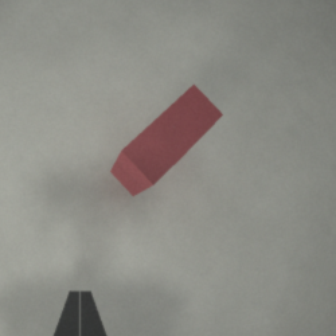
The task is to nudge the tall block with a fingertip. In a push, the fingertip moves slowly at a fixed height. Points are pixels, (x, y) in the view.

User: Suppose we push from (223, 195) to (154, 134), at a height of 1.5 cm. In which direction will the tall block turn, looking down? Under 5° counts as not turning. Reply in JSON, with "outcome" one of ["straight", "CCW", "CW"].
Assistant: {"outcome": "CCW"}
